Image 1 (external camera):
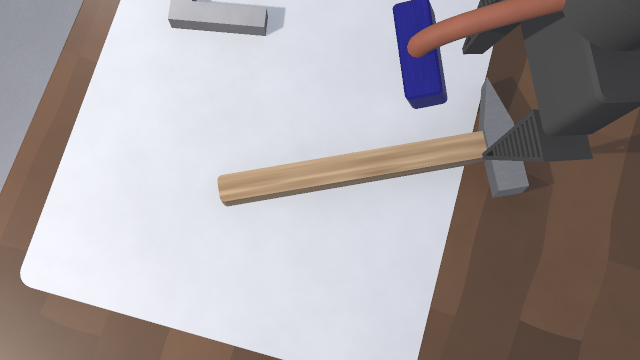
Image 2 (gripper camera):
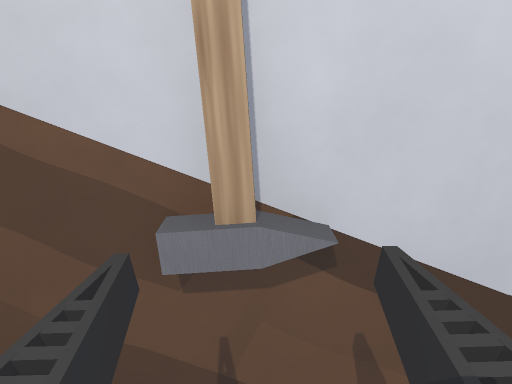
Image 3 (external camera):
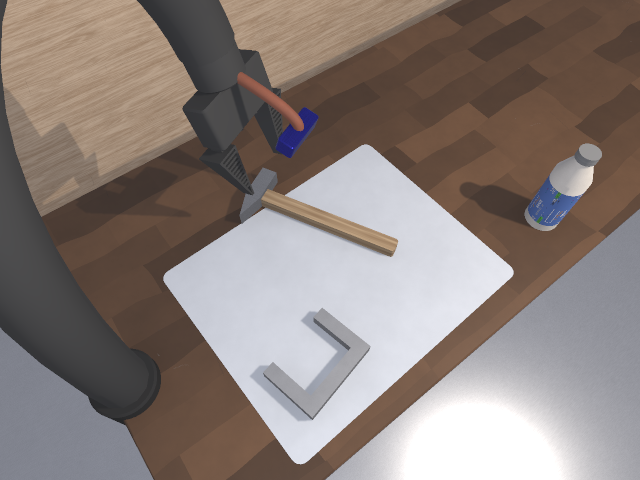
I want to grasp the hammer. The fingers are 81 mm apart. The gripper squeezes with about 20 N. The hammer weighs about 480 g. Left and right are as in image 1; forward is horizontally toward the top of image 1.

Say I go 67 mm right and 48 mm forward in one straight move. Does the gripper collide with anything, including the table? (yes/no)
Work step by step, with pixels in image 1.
Path of the gripper's tip: [482, 102] to [564, 45]
Height above the table: 98 mm to 98 mm
Nothing is in the way.
Answer: no
